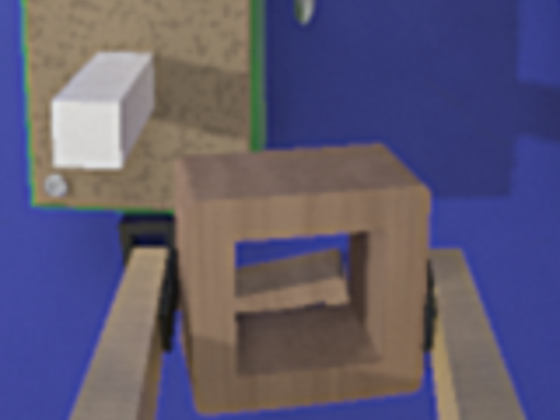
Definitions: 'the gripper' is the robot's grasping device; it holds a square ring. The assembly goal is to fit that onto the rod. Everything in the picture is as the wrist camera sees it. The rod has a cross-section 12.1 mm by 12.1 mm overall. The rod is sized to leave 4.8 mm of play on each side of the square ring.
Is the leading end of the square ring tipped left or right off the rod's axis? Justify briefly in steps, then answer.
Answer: Leading end at (283, 249)
20 mm back along its center line: (309, 301)
If it were straight, that would be at (281, 302)
The difference has a component of 26.3 px right
At about 6.94 px/mm, that's 26.3 / 6.94 = 3.8 mm
Its rear end leans asin(3.8 / 20) = 11° that way, so its leading end points left
So: Left
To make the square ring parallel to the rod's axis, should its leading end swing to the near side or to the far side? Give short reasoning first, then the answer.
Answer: Leading end at (283, 249)
20 mm back along its center line: (309, 301)
If it were straight, that would be at (281, 302)
The difference has a component of 8.4 px to the near side
At about 6.24 px/mm, that's 8.4 / 6.24 = 1.3 mm
Its rear end leans asin(1.3 / 20) = 4° that way, so its leading end points to the far side
So: Near side
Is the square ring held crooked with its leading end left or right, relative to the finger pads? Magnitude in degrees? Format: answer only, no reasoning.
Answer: Left, 12 deg
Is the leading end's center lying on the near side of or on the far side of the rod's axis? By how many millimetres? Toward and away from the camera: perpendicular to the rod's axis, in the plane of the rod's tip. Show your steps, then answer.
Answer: Leading end at (283, 249), rod at (86, 135)
Gap along the axis ≈ 18.6 mm
Pushed straight on, it lands at (284, 209)
Its miss has a component of 5.6 px to the far side
Scale that way ≈ 5.22 px/mm
Offset = 5.6 / 5.22 = 1.1 mm
So: Far side, 1.1 mm
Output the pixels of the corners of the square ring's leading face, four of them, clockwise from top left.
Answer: (173, 154), (387, 142), (382, 330), (180, 348)
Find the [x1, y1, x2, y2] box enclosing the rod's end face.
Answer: [51, 101, 120, 168]
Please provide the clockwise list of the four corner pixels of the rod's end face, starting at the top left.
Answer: (51, 101), (118, 103), (120, 168), (54, 165)
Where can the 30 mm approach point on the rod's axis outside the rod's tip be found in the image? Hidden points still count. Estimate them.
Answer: (45, 190)
